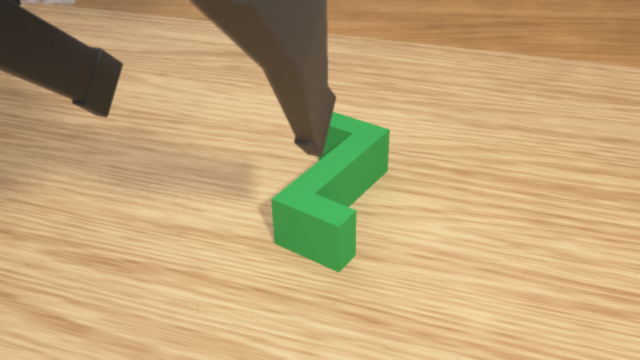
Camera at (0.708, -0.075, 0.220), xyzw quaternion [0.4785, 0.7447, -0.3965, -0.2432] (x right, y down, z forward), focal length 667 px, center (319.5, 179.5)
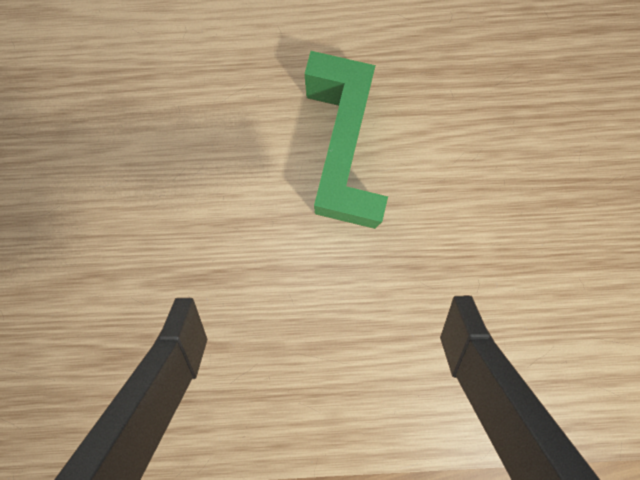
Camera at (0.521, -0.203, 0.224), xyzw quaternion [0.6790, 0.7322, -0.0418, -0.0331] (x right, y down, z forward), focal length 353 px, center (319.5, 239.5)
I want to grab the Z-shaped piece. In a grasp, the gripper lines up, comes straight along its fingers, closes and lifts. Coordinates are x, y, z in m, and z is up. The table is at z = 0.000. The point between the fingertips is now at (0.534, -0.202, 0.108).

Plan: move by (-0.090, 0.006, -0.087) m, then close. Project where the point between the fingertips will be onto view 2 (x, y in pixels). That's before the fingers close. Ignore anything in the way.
(345, 149)

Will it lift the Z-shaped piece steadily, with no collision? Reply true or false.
true

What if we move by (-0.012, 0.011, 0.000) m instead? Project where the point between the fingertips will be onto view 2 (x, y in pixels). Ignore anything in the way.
(360, 283)

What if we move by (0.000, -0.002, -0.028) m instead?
(317, 309)

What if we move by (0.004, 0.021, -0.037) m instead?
(372, 322)

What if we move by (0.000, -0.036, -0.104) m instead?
(264, 294)

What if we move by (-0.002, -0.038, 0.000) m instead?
(206, 302)

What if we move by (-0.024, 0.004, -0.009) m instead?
(340, 247)

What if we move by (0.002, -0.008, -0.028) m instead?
(303, 313)

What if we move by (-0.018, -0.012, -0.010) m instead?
(293, 262)
